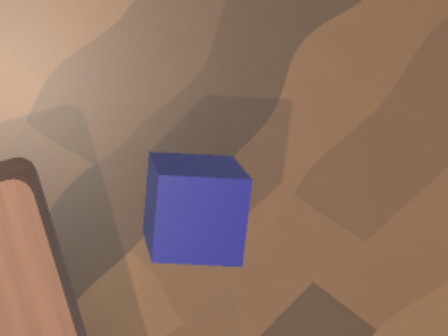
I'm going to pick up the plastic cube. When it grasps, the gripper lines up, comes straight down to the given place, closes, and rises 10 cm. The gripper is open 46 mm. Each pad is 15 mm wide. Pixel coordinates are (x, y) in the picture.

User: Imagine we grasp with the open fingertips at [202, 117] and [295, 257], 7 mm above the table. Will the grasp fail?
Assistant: Yes
